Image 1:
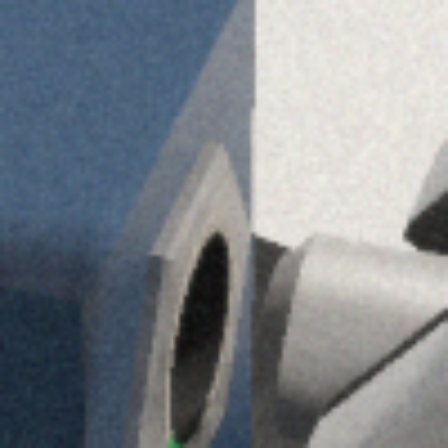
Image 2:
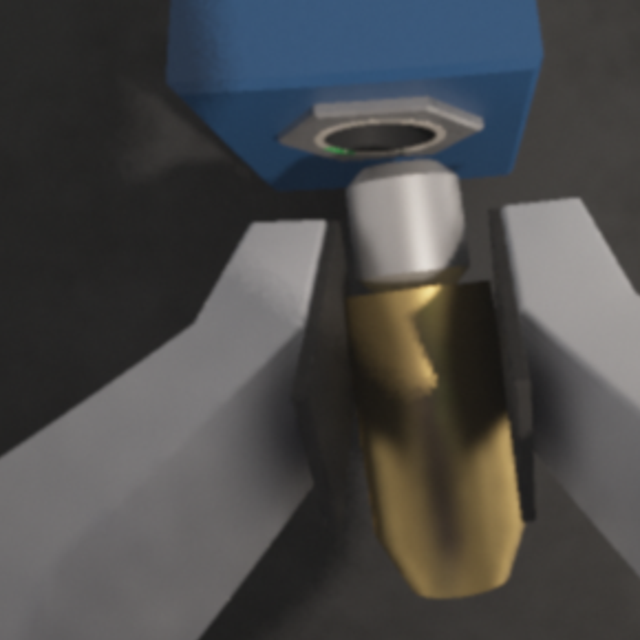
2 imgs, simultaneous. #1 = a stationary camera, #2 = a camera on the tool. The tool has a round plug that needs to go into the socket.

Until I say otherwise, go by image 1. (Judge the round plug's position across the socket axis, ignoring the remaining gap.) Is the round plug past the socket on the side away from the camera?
Yes
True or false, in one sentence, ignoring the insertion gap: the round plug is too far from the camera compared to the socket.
True, it is too far from the camera.
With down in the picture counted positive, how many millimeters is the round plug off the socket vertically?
-1.3 mm
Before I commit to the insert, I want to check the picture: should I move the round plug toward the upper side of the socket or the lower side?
Move it toward the lower side in the picture.
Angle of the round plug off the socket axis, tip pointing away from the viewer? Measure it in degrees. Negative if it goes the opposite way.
-5
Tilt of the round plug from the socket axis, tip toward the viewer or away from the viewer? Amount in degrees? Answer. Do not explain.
toward, 5°
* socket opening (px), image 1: (199, 338)
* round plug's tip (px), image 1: (268, 328)
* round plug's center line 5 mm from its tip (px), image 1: (348, 344)
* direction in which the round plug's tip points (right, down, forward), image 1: [-0.97, -0.20, 0.14]
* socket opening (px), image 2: (380, 138)
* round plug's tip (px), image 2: (399, 168)
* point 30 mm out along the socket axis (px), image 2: (397, 401)
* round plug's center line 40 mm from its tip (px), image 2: (449, 513)
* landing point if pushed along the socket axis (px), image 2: (397, 136)
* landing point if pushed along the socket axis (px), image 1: (208, 318)
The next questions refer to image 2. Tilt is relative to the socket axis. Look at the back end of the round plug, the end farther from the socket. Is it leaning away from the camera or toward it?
Away
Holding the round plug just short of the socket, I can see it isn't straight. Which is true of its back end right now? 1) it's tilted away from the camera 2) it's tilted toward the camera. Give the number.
1
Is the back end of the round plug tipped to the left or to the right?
right
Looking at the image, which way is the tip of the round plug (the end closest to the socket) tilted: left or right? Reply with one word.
left
